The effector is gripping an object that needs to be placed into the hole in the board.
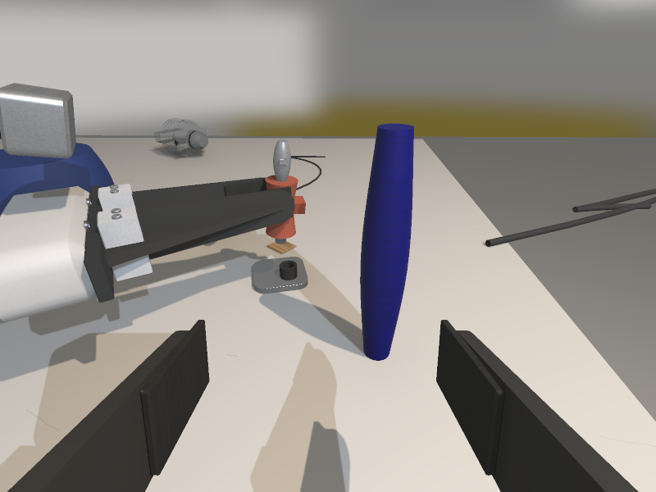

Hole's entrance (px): (288, 265)
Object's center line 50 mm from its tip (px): (281, 173)
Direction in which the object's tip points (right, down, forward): [-0.07, 0.87, 0.49]
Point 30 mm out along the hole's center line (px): (285, 228)
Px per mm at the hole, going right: 1.4
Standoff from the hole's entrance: 20 mm
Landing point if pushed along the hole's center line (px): (282, 266)
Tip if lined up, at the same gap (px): (286, 240)
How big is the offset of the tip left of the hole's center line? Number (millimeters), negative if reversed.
4
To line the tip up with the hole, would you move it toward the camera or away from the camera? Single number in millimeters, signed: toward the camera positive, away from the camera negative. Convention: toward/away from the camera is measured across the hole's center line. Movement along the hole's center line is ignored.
-1
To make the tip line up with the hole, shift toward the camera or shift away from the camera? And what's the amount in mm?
Away, 1 mm
